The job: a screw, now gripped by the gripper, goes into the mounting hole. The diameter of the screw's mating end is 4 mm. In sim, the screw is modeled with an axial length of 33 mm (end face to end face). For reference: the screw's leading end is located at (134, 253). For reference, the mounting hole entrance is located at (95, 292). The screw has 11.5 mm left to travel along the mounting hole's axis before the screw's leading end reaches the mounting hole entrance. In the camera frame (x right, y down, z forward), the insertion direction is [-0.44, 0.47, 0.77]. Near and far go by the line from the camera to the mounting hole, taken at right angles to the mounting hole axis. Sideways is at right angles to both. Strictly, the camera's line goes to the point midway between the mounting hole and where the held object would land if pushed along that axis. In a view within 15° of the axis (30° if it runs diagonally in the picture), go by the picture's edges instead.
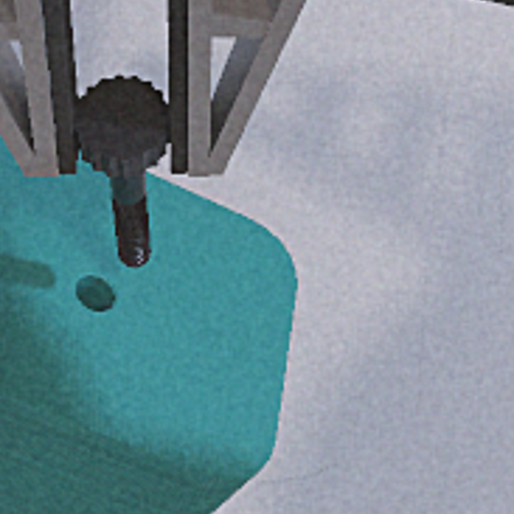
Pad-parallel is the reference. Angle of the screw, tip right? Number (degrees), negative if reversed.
0
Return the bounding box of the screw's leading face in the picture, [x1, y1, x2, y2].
[117, 238, 151, 268]
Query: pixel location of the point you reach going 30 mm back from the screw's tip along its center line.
(122, 131)
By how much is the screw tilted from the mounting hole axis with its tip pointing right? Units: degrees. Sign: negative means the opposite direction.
16
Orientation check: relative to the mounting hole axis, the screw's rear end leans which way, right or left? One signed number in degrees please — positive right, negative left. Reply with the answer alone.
-16
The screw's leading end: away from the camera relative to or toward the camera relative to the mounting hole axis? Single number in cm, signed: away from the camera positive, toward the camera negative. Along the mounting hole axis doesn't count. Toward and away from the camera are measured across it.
-0.1
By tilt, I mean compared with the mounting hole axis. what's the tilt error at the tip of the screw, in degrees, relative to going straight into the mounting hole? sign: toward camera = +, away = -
-24°
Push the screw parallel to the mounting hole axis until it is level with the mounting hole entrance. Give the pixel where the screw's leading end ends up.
(97, 303)
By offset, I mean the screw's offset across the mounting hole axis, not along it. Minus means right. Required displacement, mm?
1 mm
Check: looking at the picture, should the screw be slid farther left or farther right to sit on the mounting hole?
Farther left
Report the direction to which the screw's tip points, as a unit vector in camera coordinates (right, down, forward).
[0.00, 0.31, 0.95]
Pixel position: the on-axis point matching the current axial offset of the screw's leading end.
(132, 241)
